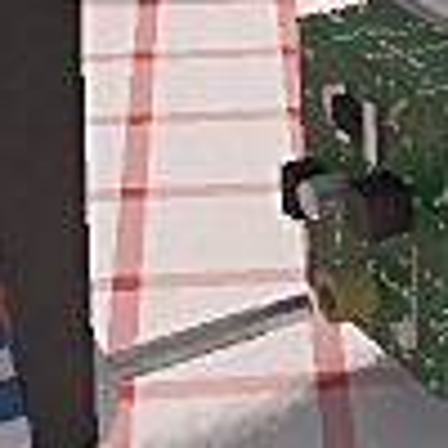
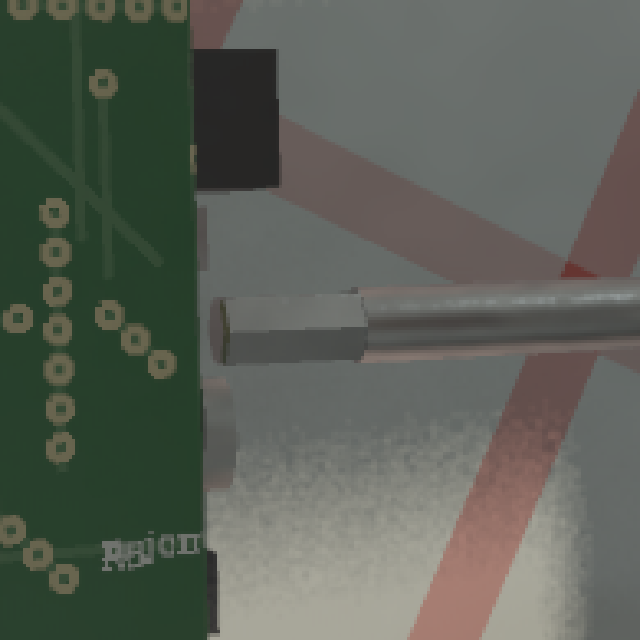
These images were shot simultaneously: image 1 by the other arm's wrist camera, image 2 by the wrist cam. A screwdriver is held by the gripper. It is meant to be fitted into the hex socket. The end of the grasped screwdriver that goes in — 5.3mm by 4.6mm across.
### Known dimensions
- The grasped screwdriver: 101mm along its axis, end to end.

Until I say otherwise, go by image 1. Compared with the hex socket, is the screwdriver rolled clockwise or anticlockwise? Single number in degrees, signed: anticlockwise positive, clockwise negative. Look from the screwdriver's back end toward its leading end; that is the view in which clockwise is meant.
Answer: 0
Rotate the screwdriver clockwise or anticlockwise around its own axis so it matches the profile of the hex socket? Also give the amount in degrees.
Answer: 0 degrees
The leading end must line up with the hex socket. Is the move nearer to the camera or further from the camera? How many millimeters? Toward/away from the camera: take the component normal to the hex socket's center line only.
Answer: 0.0 mm
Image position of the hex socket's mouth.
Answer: [328, 298]
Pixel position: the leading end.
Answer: [307, 305]
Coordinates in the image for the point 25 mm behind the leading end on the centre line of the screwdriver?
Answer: [178, 347]
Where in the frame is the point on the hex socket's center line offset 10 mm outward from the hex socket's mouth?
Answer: [278, 314]
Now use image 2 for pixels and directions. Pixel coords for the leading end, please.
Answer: [216, 331]
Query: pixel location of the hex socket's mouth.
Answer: [155, 334]
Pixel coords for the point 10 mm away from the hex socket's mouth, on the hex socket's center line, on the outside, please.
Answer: [297, 328]
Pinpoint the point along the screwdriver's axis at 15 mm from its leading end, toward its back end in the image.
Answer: [422, 322]
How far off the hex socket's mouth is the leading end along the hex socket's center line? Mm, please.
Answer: 4.2 mm
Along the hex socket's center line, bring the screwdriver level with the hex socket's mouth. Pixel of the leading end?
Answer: [155, 334]
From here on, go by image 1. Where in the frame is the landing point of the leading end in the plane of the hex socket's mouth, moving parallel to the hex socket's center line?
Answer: [328, 298]
